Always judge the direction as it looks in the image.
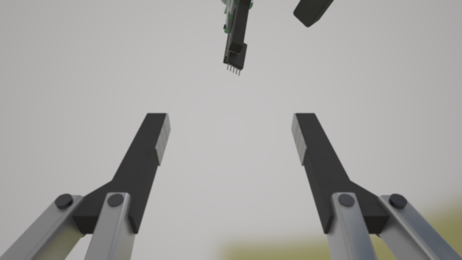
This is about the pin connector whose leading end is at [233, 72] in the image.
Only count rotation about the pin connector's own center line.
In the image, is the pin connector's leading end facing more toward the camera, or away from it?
Toward
